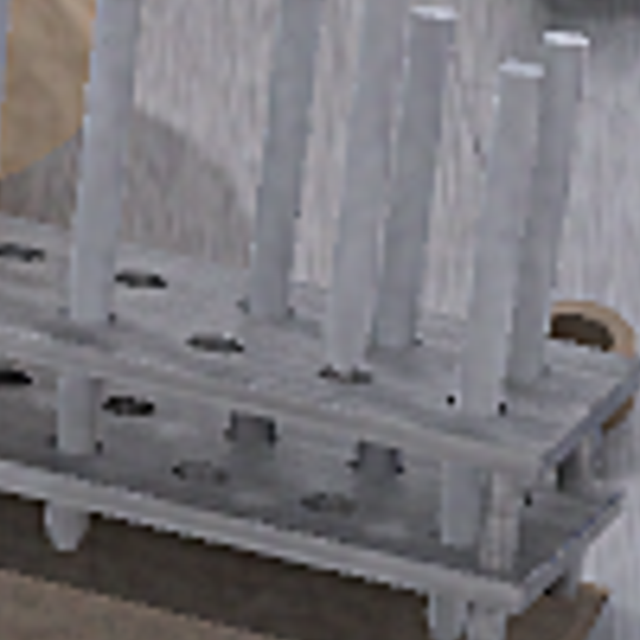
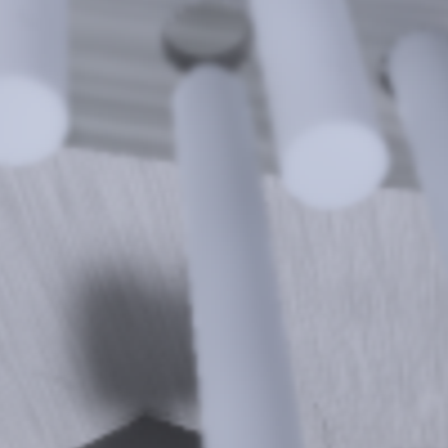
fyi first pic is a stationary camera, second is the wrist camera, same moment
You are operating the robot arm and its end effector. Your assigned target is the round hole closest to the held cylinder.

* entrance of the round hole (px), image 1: (345, 373)
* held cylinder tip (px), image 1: (342, 369)
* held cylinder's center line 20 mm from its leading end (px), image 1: (361, 213)
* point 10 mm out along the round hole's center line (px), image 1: (355, 296)
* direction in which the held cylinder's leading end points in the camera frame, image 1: [-0.12, 0.92, 0.38]
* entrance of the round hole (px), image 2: (209, 41)
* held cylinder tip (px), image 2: (207, 78)
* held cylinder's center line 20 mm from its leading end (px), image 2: (227, 229)
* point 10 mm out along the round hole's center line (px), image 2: (218, 110)
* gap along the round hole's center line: 1.3 mm
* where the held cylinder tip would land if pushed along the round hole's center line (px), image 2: (206, 69)
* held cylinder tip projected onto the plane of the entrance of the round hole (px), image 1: (341, 379)
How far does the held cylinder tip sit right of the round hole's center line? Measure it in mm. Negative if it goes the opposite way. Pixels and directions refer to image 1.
-0.5
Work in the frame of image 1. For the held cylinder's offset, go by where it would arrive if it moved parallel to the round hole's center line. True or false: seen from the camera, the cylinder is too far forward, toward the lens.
True
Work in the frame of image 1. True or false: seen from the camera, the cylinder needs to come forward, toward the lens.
False
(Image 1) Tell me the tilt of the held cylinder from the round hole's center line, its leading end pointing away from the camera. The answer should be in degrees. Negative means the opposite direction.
0
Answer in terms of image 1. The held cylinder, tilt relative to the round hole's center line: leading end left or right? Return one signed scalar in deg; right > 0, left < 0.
0
